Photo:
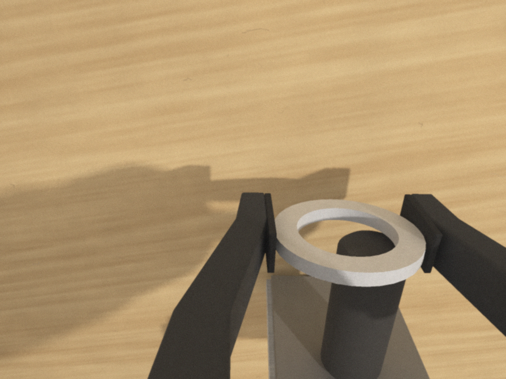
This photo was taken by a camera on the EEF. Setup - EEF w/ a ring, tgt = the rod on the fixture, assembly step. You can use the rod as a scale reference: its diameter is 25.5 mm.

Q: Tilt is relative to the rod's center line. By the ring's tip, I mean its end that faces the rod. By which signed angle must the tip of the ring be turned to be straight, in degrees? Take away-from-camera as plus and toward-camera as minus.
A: +5°
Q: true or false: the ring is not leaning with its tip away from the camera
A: true
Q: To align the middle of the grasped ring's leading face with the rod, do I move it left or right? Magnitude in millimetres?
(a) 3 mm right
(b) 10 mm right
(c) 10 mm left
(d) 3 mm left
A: b
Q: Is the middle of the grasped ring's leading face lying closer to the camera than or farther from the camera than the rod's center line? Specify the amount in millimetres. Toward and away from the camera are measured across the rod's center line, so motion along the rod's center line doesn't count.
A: 6 mm closer
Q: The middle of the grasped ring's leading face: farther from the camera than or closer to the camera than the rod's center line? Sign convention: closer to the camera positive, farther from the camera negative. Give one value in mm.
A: 6
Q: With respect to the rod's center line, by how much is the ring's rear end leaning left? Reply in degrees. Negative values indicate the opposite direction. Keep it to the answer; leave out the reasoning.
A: 2
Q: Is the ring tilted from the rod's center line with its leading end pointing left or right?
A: Right
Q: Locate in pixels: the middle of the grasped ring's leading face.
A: (344, 242)
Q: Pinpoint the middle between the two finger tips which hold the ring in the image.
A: (335, 211)
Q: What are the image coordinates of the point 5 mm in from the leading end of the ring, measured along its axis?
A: (346, 229)
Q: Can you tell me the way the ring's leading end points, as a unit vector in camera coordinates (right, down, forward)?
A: [-0.02, 0.92, 0.39]
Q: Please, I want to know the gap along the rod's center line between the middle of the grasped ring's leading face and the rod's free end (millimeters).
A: 4
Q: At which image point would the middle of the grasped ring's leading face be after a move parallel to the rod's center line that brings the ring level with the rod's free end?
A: (343, 250)
